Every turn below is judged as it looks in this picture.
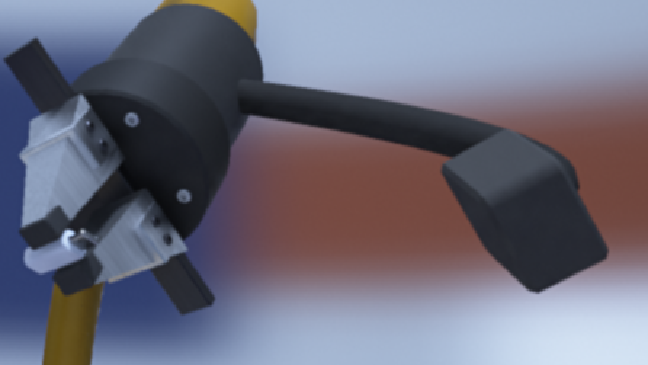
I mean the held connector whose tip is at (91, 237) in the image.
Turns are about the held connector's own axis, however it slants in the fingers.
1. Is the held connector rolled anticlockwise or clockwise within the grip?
Anticlockwise
